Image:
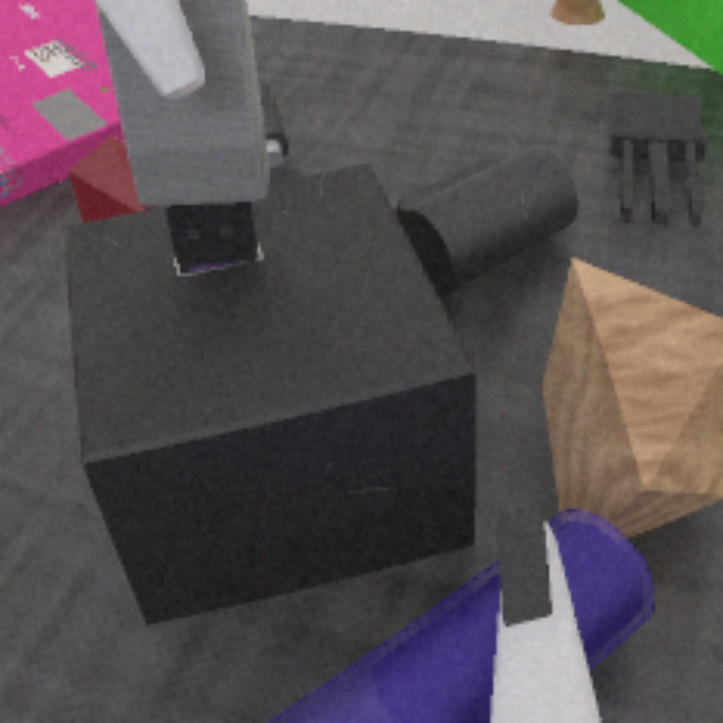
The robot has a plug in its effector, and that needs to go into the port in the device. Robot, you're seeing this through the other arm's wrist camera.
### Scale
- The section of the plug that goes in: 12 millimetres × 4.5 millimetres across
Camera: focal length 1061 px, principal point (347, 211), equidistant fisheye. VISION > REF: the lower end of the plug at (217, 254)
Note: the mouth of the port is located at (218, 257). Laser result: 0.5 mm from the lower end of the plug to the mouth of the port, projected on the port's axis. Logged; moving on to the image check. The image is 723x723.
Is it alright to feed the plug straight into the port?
Not yet. Twist the plug 16° anticlockwise, as seen from its back end. Then guide it straight in.
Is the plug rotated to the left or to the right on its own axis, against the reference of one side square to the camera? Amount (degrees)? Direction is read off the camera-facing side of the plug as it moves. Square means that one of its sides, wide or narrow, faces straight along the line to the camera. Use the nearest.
14° left
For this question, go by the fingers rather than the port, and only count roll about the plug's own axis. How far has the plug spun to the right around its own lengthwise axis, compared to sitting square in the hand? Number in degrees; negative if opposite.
-15
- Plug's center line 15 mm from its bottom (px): (202, 172)
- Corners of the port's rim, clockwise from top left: (176, 256), (254, 239), (260, 258), (180, 275)
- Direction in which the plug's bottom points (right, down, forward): [0.08, 0.81, 0.58]
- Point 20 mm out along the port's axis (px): (197, 146)
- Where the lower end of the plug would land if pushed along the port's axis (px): (217, 257)
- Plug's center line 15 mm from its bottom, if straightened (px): (201, 172)
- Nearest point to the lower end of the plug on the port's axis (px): (217, 255)
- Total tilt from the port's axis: 0°
